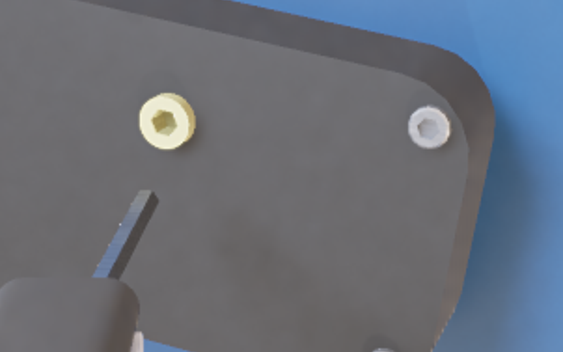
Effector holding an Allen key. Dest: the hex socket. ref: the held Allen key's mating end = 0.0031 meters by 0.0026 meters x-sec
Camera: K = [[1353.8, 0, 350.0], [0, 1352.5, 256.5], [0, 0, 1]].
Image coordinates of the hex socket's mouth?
[164, 123]

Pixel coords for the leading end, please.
[147, 199]

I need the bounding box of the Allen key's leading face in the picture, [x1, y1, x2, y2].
[135, 189, 159, 209]

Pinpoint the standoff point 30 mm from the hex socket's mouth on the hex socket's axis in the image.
[53, 188]

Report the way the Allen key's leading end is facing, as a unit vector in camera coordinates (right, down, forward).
[0.10, -0.47, 0.88]

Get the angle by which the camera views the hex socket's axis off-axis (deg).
27

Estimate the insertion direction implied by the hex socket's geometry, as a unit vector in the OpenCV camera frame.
[0.27, -0.32, 0.91]

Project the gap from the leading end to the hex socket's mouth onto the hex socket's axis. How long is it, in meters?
0.0114 m

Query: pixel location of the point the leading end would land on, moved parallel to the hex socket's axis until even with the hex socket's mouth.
[183, 174]

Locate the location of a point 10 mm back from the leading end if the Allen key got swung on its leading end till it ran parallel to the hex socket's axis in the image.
[111, 224]

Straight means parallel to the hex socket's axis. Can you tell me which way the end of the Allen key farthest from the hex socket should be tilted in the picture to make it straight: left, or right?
Left

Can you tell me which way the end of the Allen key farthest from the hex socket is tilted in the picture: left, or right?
Right

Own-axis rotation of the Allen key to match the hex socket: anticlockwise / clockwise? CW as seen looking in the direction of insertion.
Clockwise

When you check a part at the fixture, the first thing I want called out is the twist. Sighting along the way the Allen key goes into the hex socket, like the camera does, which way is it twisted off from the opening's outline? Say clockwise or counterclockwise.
counterclockwise

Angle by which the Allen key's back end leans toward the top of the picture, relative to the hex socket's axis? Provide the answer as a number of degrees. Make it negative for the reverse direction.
-9

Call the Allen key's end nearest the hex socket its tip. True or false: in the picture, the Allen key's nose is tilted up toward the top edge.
True

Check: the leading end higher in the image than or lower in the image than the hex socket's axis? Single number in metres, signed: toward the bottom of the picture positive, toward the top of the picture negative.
0.0065

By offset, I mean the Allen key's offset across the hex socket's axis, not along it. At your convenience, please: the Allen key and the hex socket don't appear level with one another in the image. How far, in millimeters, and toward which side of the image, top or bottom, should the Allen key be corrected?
Toward the top, 6.5 mm

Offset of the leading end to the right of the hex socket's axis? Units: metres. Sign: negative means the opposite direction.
0.0023
